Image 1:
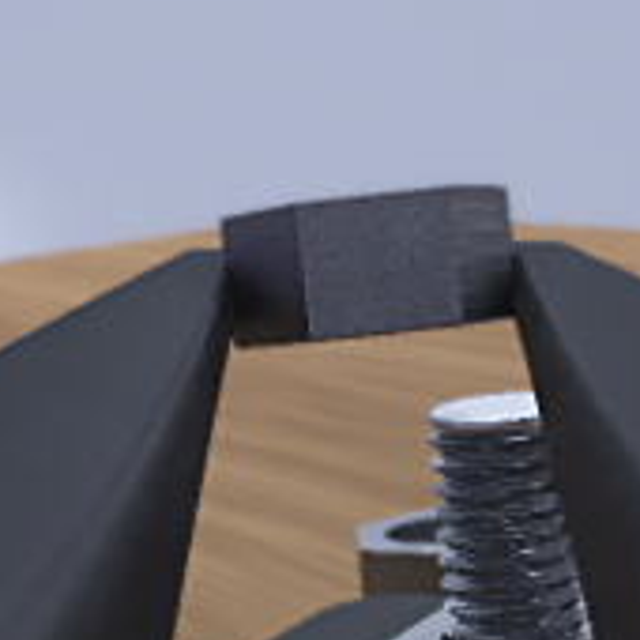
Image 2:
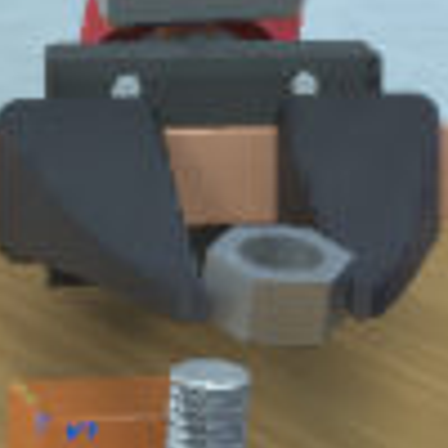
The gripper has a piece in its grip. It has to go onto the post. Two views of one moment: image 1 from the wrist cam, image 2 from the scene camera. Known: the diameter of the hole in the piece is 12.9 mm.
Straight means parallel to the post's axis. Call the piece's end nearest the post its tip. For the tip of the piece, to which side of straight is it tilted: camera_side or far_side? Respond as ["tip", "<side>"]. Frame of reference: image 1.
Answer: ["tip", "camera_side"]
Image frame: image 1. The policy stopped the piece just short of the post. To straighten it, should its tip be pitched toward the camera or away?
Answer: Its tip should be pitched away from the camera.
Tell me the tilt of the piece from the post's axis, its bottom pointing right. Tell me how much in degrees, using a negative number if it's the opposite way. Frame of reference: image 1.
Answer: 1
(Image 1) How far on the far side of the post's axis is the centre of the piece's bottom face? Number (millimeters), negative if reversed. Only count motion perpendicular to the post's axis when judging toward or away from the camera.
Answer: -4.4
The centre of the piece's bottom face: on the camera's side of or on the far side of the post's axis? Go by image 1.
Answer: camera's side
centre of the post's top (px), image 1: (500, 407)
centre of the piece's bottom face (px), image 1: (378, 334)
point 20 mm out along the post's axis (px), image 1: (477, 153)
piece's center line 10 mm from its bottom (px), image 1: (363, 204)
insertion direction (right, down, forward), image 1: [0.10, 0.99, 0.13]
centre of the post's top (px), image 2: (211, 371)
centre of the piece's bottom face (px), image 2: (273, 317)
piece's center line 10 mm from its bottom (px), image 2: (281, 254)
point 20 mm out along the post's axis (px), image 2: (222, 238)
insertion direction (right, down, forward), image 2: [-0.08, 0.99, 0.11]
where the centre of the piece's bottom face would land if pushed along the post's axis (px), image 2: (269, 365)
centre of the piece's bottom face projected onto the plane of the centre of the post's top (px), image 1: (387, 428)
